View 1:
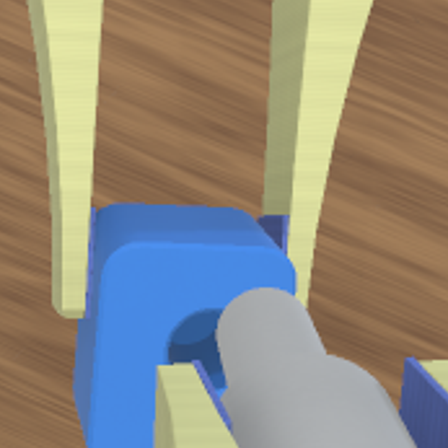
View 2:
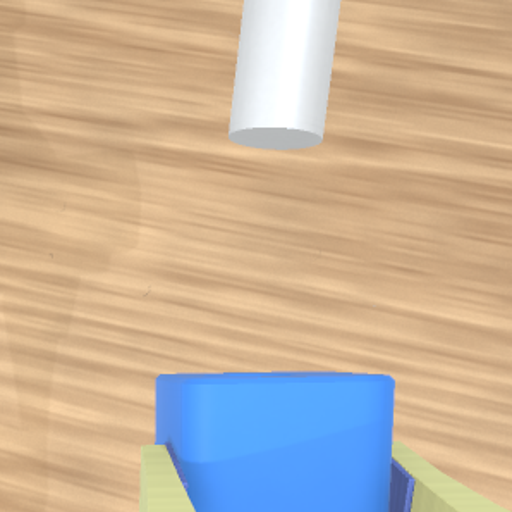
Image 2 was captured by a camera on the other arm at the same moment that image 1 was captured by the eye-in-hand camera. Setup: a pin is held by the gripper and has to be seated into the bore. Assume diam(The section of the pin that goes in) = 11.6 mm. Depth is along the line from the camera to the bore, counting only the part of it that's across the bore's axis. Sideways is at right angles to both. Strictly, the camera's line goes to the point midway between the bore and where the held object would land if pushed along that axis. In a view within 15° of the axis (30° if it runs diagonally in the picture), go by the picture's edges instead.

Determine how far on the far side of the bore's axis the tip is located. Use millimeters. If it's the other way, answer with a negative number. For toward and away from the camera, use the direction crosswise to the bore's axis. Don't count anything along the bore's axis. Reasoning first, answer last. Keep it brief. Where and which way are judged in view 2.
View 2: tip at (274, 138), bore at (248, 375)
View 1: tip at (264, 333), bore at (210, 353)
Let g be the gap along the axis, d the offset away from view 2's camera, and s the offset to the right in view 2
s ≈ 2.8 mm
In view 2 it looks 29.4 mm out along the axis: 1.0 g + 0.02 d = 29.4
In view 1 it looks 6.8 mm across the axis (right is positive): -0.72 d - 0.69 s = 6.8
Solving: g = 29.6 mm, d = -12.1 mm
So: -12.1

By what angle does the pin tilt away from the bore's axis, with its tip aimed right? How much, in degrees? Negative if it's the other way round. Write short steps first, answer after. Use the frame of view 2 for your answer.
Tip at (274, 138)
10 mm back along its center line: (285, 54)
If it were straight, that would be at (277, 54)
The difference has a component of 8.4 px right
At about 8.34 px/mm, that's 8.4 / 8.34 = 1.0 mm
Its rear end leans asin(1.0 / 10) = 6° that way, so its tip points left
So: -6

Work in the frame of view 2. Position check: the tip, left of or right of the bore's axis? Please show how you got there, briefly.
Tip at (274, 138), bore at (248, 375)
Gap along the axis ≈ 29.7 mm
Pushed straight in, it lands at (269, 377)
Its miss has a component of 21.0 px right
Scale that way ≈ 7.47 px/mm
Offset = 21.0 / 7.47 = 2.8 mm
So: right

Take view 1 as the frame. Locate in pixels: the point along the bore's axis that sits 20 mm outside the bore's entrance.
(237, 400)

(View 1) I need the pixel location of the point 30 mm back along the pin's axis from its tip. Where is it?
(293, 419)

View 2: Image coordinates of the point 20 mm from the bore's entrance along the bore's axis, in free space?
(251, 231)

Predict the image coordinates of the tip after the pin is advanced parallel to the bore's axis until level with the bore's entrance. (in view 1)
(220, 269)
